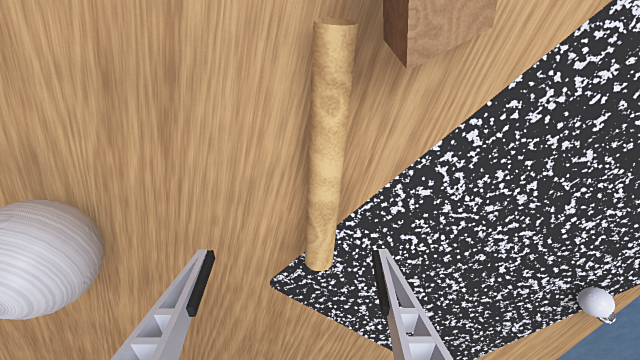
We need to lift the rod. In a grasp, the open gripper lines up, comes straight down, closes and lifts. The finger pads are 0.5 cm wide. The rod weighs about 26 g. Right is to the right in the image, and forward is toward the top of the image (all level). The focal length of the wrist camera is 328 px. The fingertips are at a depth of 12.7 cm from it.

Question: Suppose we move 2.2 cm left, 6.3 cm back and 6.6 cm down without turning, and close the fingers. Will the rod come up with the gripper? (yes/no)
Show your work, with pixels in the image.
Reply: Open fingertips: (224, 245) and (316, 245)
Their height above the table: 0.9 cm
Way in: a finger hits the rod at (319, 254).
Answer: no

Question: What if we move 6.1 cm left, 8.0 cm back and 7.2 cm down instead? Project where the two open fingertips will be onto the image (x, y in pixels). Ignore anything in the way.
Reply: (174, 256) and (261, 255)

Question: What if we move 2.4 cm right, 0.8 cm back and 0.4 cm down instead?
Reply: (278, 258) and (425, 258)

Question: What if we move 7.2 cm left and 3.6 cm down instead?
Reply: (85, 198) and (212, 198)

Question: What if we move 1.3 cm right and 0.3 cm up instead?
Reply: (247, 260) and (408, 259)

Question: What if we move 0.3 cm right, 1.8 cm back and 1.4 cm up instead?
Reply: (220, 312) and (378, 312)

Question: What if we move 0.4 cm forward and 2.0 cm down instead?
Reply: (225, 211) and (366, 211)
